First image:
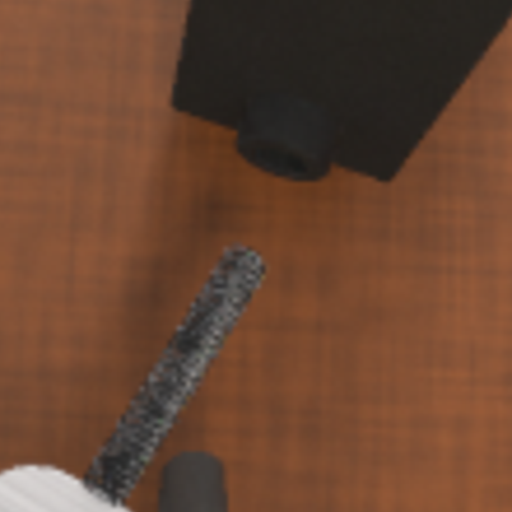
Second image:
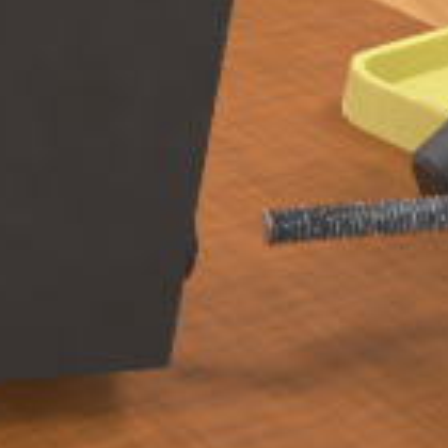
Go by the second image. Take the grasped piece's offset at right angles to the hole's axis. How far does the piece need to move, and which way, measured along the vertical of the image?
1.3 mm toward the bottom

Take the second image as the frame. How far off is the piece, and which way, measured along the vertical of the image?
1.3 mm toward the top

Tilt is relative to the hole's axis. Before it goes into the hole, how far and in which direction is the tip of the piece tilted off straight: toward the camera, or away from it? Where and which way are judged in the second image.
15.0° away from the camera
